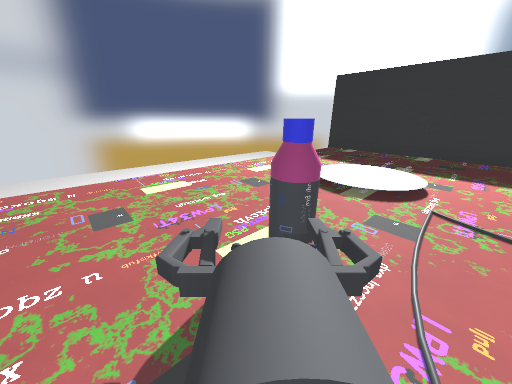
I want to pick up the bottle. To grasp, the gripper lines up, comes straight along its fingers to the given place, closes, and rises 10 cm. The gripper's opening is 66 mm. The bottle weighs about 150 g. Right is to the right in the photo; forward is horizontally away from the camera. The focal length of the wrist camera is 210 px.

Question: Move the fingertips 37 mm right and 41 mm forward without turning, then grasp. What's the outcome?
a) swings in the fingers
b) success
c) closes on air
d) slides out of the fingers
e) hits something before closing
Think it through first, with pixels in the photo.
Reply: Open fingertips: [267, 203] and [335, 204]
Their height above the table: 58 mm
Way in: clear.
The fingers overlap it by 8 mm from their tips.
They meet a corner or a slope.
That's too steep for friction to hold.
Answer: d

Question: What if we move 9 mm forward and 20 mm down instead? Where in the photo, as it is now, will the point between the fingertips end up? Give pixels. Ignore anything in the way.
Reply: [263, 239]

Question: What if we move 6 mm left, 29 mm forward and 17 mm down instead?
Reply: [256, 224]
